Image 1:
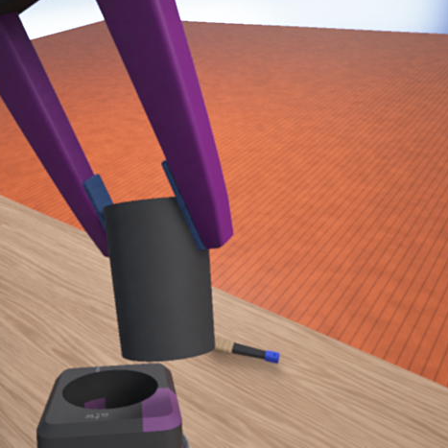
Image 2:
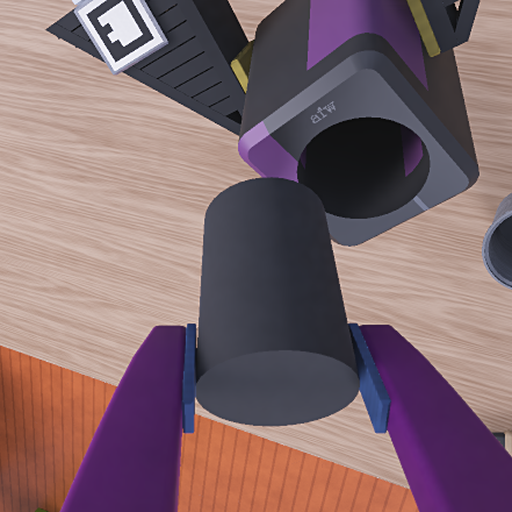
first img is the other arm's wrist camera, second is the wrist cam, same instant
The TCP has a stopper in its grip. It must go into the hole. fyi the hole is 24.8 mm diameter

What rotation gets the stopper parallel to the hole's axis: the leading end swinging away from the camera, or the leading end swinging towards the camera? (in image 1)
Away
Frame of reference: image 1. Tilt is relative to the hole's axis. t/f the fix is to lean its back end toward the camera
true
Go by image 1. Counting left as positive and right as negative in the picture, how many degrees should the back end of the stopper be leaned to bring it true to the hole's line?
-3°
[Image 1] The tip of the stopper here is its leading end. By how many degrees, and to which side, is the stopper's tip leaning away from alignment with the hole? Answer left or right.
3 degrees, right
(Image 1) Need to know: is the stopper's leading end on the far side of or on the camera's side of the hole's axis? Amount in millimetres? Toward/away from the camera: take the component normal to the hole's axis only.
Camera's side, 10.2 mm
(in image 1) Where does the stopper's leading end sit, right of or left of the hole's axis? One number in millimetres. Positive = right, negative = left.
14.8
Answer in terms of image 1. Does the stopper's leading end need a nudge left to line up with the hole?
Yes
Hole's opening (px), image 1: x=110, y=387
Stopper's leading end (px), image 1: x=168, y=350
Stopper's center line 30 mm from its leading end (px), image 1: x=156, y=225
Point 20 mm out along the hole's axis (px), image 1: x=107, y=311
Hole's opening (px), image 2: x=361, y=171
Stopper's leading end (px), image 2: x=264, y=221
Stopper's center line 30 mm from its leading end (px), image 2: x=274, y=361
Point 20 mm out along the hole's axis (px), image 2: x=364, y=247
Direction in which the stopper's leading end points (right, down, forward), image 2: [0.01, -0.81, 0.58]
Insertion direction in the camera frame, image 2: [0.14, -0.77, 0.62]
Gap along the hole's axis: 12.4 mm
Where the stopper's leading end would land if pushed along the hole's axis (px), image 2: x=268, y=177
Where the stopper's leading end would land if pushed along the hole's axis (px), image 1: x=170, y=401
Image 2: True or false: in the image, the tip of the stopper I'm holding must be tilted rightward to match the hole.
True
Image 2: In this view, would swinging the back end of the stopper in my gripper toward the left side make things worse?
No
